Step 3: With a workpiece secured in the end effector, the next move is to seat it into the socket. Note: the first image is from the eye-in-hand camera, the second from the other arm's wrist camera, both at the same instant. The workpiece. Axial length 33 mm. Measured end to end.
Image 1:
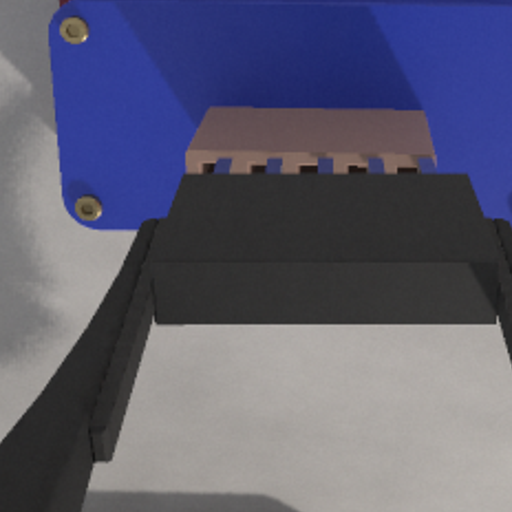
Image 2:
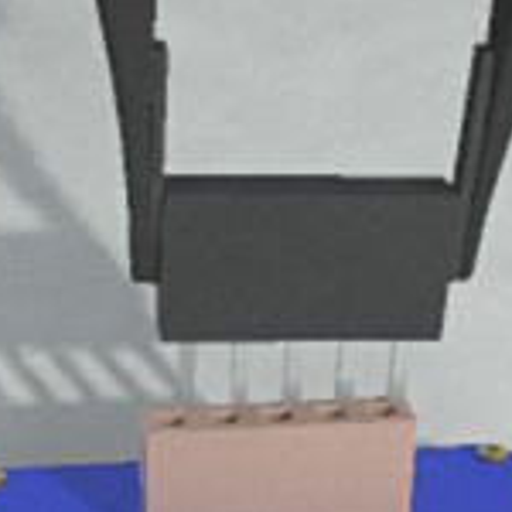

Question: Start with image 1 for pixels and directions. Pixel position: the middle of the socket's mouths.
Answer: (310, 176)
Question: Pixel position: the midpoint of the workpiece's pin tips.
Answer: (325, 164)
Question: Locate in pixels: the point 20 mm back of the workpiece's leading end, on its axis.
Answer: (325, 231)
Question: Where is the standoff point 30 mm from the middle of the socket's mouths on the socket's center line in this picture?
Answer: (296, 285)
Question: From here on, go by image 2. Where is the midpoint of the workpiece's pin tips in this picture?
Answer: (290, 400)
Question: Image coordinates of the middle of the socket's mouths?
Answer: (276, 414)
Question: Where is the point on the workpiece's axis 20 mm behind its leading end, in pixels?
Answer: (301, 275)
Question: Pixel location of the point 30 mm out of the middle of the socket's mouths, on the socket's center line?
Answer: (282, 219)
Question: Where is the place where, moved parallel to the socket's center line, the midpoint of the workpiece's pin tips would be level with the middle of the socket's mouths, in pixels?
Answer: (290, 405)
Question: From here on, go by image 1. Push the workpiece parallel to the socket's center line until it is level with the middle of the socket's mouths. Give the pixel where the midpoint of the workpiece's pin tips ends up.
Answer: (325, 161)
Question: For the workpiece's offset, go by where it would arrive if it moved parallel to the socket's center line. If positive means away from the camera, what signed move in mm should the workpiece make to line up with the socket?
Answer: +2.9 mm
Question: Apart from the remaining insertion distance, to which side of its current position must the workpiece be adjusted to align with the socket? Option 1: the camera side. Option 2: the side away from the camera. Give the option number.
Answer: 2
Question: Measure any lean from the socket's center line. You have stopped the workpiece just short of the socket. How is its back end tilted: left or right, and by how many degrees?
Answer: Right, 2°
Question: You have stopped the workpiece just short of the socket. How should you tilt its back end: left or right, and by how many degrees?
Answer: Left, 2°
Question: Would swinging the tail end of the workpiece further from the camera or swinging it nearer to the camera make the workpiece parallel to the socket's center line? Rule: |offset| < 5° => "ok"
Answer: ok
